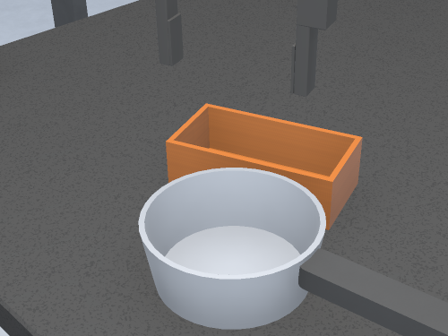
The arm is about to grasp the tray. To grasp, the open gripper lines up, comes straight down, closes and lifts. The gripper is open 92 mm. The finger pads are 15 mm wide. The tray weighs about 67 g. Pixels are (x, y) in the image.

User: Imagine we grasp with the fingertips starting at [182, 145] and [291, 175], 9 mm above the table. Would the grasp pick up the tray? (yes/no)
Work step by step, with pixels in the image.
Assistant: Way in: clear.
The fingers overlap it by 30 mm from their tips.
Width at the pads: 3 mm
Once gripped, the pads press on it head-on.
Weight: about 67 g
Center of mass: [263, 168], 61 mm horizontally from the middle of where it's gripped
The pads can hold that.
Answer: yes
